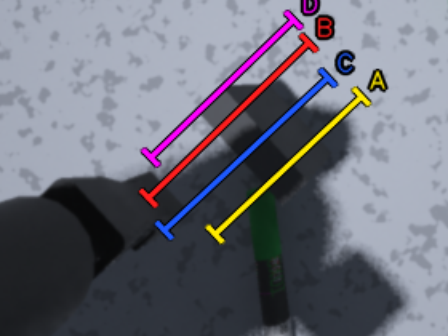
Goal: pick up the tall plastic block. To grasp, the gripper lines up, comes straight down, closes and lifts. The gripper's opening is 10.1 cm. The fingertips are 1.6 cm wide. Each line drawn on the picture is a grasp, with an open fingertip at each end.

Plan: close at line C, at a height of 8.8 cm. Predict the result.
The fingers miss it, and close on air.
